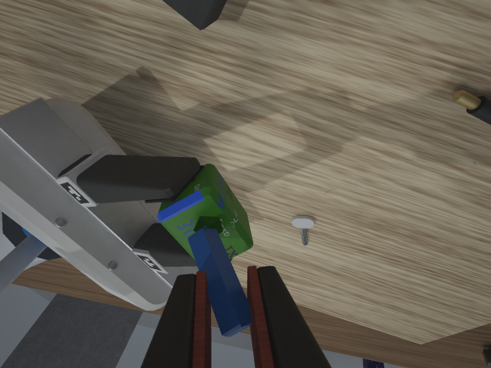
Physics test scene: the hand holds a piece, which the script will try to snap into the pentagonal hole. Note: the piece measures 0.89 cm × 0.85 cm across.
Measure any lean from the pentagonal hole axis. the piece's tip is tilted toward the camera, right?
yes
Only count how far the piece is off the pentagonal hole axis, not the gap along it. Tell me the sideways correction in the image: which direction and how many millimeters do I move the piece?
Right, 2.1 mm
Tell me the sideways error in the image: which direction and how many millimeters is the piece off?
Left, 2.1 mm
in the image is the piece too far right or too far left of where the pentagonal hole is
too far left
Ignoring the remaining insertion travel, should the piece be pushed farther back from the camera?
No.
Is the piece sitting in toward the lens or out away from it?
out
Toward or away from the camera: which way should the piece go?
Toward the camera
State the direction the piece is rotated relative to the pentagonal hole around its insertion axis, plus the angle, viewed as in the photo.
clockwise, 28°
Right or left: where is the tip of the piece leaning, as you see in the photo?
left
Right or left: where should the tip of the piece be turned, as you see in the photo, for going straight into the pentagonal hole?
right
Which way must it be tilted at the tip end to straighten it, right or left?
right
